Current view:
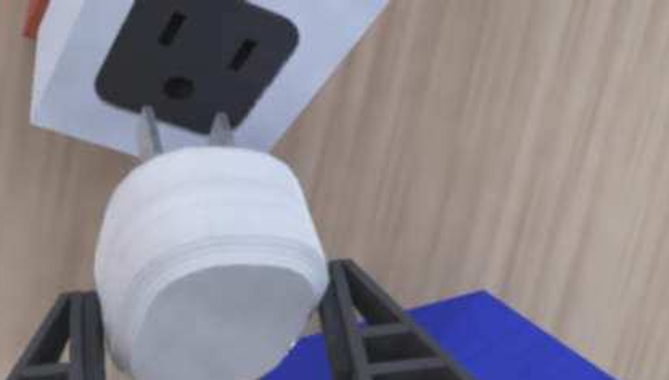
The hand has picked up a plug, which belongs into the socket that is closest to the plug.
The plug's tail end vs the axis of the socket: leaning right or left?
right
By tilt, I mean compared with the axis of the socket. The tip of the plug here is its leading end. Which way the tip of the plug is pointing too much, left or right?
It points too much to the left.
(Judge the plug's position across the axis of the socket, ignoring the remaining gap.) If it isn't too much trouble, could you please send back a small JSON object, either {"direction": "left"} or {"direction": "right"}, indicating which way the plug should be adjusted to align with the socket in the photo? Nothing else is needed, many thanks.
{"direction": "right"}
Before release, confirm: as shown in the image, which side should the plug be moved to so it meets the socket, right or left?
Right
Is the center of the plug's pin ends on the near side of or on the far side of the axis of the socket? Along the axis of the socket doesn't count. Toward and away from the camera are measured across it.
far side
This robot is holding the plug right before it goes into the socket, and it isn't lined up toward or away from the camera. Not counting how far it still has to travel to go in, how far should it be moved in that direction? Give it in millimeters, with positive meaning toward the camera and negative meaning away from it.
+9.5 mm
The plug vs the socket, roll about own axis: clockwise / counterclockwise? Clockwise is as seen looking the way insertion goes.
counterclockwise
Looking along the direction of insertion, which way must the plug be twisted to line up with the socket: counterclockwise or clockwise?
clockwise
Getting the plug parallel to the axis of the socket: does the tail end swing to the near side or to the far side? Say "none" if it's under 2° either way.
far side
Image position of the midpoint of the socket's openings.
(193, 64)
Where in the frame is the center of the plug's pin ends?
(172, 146)
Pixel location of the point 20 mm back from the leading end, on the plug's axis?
(195, 233)
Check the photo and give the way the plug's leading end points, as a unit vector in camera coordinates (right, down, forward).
[-0.19, -0.83, 0.53]
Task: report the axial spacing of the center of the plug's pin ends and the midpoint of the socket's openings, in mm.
9.2 mm
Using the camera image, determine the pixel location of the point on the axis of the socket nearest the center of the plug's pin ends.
(194, 106)
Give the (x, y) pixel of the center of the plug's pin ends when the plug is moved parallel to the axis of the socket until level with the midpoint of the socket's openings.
(172, 106)
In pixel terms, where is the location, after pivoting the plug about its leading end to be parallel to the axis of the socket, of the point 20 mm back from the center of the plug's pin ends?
(172, 242)
